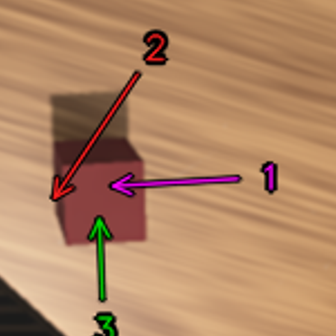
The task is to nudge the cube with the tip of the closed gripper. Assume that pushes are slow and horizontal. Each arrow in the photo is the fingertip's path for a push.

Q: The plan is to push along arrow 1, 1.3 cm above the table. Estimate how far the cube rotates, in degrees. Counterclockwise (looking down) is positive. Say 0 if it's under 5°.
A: 0
